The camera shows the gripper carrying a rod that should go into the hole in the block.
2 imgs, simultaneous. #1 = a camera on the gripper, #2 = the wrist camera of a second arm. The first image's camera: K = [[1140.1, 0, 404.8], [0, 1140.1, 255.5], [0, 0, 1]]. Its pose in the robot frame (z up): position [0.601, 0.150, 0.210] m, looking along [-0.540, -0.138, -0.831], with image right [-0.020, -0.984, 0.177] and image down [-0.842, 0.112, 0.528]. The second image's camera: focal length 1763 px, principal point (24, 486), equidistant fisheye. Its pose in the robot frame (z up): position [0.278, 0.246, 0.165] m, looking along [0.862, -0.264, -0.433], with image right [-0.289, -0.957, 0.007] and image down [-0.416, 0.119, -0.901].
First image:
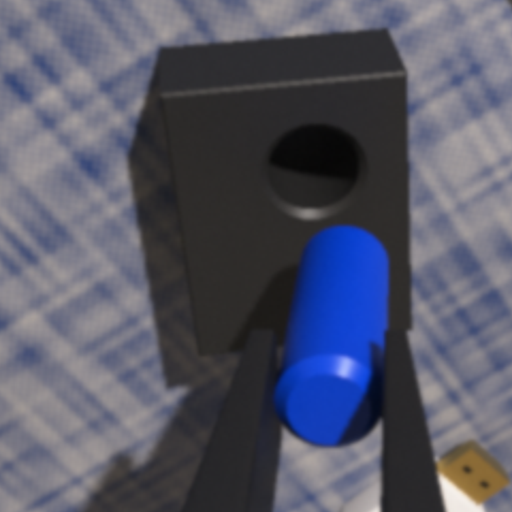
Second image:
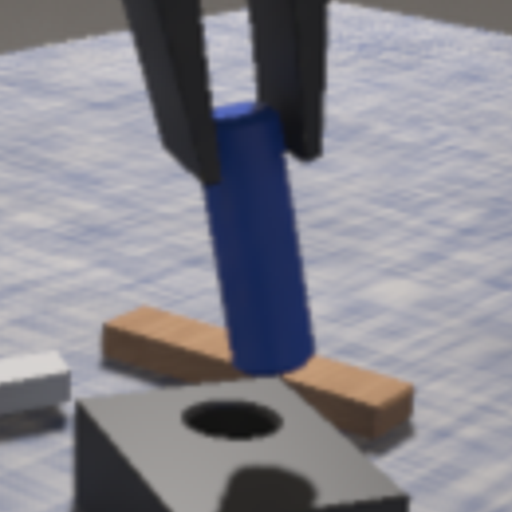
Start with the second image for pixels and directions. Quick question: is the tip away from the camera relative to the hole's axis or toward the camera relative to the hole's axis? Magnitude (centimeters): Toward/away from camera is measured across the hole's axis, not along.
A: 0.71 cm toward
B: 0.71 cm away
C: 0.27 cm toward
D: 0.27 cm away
A
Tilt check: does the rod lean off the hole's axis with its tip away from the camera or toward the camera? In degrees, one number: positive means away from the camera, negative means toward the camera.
-2
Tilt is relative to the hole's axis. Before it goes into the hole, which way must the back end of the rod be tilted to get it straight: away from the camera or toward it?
The back end must be tilted 2° toward the camera.
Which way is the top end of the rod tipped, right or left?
It's tipped left.
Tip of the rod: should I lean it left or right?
Left.
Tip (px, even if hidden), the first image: (344, 261)
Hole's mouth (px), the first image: (314, 172)
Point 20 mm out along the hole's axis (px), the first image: (330, 238)
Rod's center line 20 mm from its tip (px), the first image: (337, 325)
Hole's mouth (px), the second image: (232, 419)
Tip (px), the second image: (275, 366)
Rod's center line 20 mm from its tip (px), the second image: (255, 242)
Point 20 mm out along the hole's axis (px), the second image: (239, 302)
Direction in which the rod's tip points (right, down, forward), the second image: [0.19, 0.91, 0.36]
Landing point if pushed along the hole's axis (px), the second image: (270, 439)
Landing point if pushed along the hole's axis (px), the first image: (334, 220)
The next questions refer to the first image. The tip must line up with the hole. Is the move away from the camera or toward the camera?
Toward
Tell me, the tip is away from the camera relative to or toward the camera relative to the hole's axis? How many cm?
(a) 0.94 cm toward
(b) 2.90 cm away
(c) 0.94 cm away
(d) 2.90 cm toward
c
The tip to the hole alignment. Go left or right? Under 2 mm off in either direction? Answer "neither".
neither
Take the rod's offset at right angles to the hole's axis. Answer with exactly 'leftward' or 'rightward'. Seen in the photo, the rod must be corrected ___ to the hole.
leftward
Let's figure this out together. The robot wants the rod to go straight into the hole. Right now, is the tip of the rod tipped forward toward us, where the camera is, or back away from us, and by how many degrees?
Back away from us, 9 degrees.
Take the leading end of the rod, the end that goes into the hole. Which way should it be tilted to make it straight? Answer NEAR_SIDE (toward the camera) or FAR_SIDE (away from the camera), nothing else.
NEAR_SIDE
